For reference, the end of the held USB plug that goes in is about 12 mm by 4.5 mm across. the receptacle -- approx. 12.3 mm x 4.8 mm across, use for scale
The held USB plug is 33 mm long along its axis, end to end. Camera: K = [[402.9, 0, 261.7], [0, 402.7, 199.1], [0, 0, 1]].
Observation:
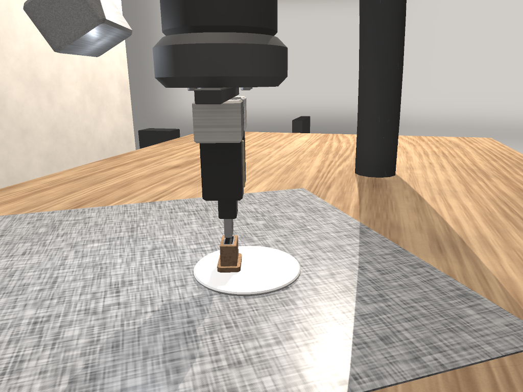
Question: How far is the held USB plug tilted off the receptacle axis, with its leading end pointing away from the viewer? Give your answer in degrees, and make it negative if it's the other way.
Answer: 0
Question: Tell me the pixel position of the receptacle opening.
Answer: (229, 240)
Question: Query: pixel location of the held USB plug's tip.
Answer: (229, 234)
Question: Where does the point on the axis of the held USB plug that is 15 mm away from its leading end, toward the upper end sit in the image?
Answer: (228, 210)
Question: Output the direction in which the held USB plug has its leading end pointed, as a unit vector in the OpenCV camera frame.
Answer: [0.01, 0.96, 0.28]
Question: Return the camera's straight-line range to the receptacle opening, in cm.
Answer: 24.4 cm
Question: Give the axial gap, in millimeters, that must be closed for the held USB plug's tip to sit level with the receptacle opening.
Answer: 3.9 mm
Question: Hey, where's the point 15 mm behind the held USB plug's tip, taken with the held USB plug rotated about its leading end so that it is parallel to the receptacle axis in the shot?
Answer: (228, 210)
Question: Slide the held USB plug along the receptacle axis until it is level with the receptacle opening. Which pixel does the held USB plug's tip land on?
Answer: (229, 240)
